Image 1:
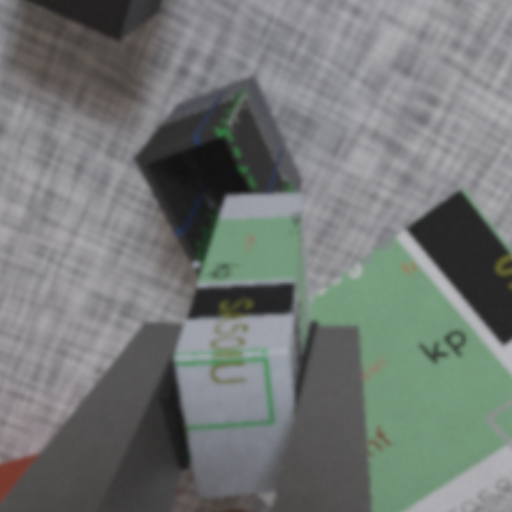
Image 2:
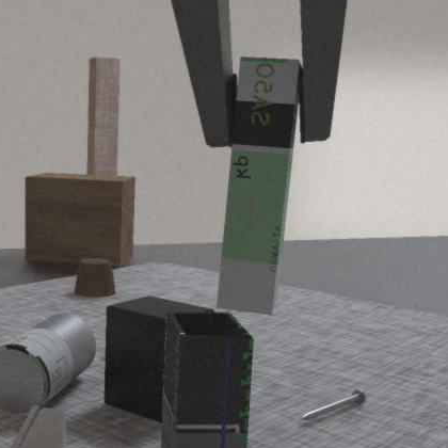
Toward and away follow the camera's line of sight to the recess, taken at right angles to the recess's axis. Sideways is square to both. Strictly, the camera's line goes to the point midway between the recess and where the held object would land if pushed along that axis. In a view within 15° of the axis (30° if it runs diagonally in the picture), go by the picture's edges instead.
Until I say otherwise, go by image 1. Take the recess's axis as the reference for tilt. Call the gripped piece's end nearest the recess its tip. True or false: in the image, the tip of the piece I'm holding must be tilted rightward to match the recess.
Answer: True
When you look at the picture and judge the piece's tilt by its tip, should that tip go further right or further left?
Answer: The tip should go further right.
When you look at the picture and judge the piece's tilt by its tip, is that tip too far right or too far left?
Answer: The tip is too far left.
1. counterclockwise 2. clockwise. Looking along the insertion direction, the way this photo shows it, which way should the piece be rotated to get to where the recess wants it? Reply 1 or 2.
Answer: 1
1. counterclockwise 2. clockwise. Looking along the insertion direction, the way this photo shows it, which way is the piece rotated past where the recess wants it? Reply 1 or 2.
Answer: 2
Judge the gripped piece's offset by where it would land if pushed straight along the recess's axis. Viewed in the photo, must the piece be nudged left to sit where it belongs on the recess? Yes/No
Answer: Yes
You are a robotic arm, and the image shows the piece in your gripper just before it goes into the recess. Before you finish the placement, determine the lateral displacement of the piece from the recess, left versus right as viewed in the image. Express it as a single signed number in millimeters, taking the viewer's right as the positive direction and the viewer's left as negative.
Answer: +13.4 mm
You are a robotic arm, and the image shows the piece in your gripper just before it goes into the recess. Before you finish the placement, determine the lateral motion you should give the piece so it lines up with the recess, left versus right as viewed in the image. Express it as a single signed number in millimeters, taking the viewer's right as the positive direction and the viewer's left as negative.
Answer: -13.4 mm
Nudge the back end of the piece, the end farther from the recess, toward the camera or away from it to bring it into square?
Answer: Away from it
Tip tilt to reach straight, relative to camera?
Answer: 2° toward the camera.
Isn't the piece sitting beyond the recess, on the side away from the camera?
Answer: Yes
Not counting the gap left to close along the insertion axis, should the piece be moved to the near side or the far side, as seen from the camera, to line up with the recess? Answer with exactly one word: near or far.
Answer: near
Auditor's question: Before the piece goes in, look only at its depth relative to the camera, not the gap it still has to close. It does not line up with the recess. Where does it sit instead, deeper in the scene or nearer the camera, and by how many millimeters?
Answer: Deeper in the scene, 1.0 mm
